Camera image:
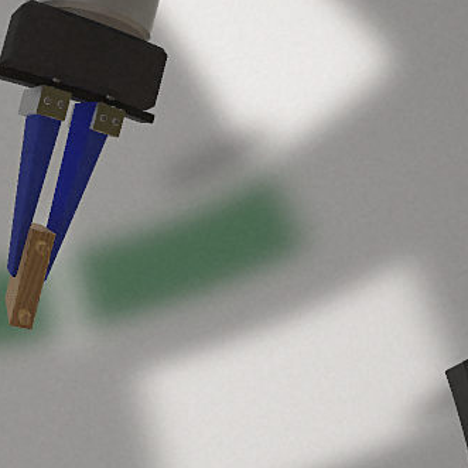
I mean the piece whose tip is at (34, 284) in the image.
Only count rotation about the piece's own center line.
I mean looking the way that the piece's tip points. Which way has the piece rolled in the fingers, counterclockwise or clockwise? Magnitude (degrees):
Counterclockwise, 1°
